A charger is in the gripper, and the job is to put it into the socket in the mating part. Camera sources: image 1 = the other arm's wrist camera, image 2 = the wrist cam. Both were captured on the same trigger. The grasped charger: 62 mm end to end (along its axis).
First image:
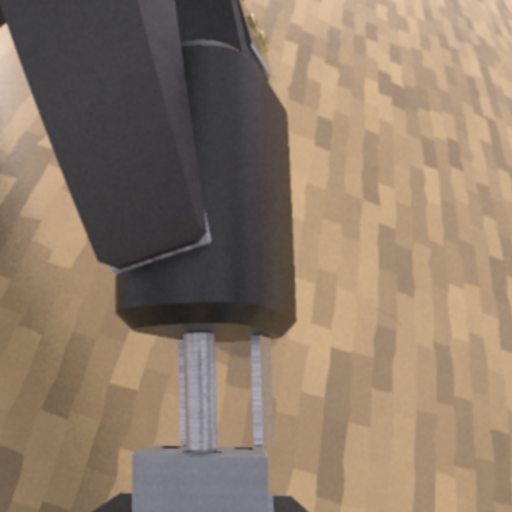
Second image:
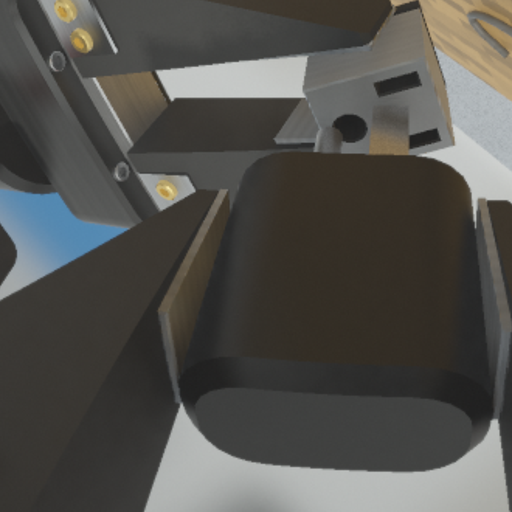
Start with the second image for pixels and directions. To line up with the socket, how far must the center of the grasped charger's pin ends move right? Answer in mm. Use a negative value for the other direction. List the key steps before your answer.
Tip at (362, 136), socket at (380, 120)
Gap along the axis ≈ 0.5 mm
Pushed straight in, it lands at (362, 135)
Its miss has a component of 18.3 px left
Scale that way ≈ 5.56 px/mm
Offset = 18.3 / 5.56 = 3.3 mm
So: 3.3
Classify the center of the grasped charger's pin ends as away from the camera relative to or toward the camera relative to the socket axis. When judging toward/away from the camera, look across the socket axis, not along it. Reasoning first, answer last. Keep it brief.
The second image: tip at (362, 136), socket at (380, 120)
The first image: tip at (216, 448), socket at (204, 449)
Let g be the gap along the axis, d the offset away from the second image's camera, and s the offset to the right in the second image
s ≈ -3.3 mm
In the second image it looks 3.0 mm out along the axis: 0.57 g + 0.82 d + 0.02 s = 3.0
In the first image it looks 0.3 mm out along the axis: 1.0 g - 0.02 d + 0.05 s = 0.3
Solving: g = 0.5 mm, d = 3.4 mm
So: away
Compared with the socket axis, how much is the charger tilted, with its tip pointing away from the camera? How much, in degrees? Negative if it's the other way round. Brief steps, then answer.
If it were straight, the charger would be seen about 36° from end-on
It's seen about 35° from end-on
Its back end leans 36 - 35 = 1° toward the camera, so its tip points away from the camera
So: 1
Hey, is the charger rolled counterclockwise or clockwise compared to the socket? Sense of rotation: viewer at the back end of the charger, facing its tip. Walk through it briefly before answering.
Across its tip, its midline runs from (317, 135) to (407, 137)
Matched to the socket, that would run from (320, 146) to (405, 126)
So it's rolled about 18° clockwise
So: clockwise
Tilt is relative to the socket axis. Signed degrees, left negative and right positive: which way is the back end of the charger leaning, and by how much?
-3°
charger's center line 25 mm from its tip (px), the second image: (352, 229)
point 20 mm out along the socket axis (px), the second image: (381, 193)
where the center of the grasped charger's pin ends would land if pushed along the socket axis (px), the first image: (216, 451)
